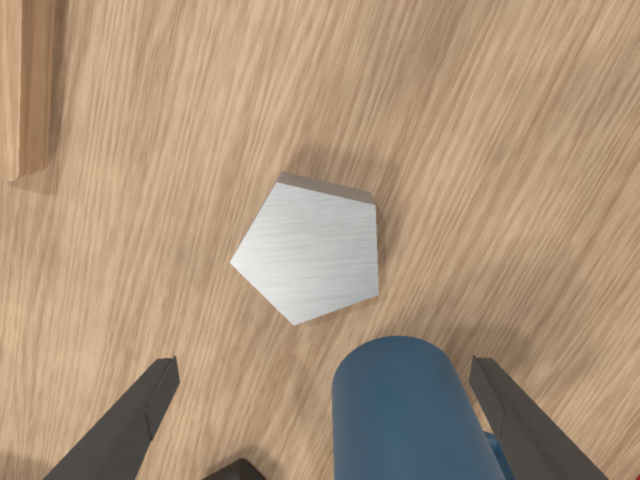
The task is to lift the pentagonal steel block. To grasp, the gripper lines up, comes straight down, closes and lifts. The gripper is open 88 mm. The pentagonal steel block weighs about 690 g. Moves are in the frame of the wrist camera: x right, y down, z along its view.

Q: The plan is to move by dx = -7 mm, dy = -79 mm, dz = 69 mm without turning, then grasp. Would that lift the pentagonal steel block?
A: No.
